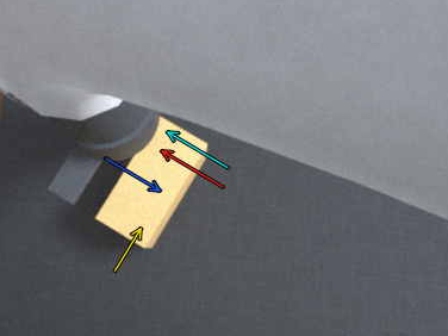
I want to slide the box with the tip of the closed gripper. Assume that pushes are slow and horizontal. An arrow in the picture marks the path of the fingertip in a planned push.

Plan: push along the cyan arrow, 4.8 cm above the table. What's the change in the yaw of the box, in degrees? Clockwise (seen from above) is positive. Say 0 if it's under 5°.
-35
